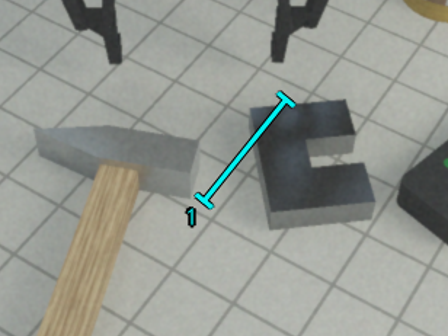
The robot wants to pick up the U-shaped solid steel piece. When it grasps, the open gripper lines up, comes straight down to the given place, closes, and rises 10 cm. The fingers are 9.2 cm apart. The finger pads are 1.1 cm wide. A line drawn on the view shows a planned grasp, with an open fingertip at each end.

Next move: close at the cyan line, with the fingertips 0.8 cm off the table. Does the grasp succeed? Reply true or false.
false
